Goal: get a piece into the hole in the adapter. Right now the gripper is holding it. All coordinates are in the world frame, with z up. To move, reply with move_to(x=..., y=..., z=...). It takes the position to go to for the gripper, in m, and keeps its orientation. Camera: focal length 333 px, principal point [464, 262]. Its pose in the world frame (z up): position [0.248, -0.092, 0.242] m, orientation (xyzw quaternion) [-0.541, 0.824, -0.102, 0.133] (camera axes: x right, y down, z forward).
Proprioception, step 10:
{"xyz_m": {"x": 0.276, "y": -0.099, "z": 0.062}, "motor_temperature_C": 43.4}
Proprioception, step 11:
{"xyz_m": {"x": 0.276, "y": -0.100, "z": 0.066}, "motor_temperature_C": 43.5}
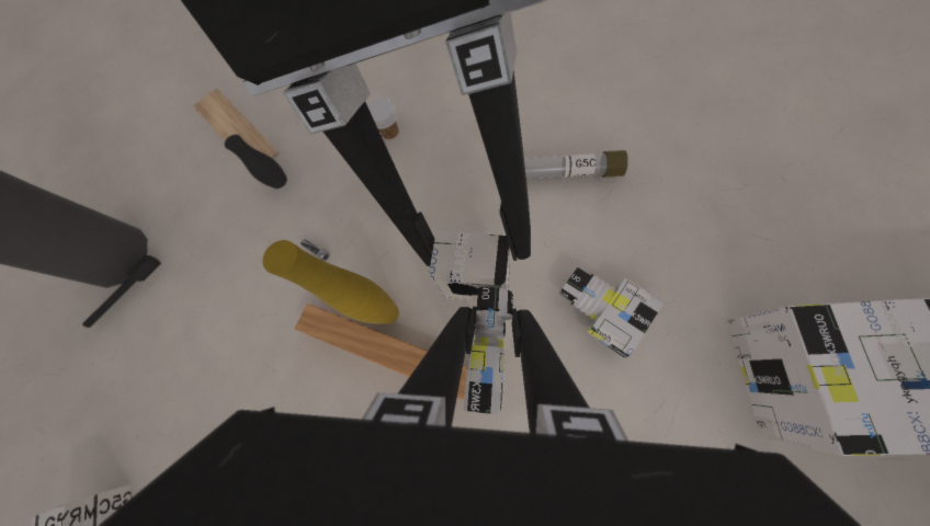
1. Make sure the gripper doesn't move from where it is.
move_to(x=0.276, y=-0.100, z=0.066)
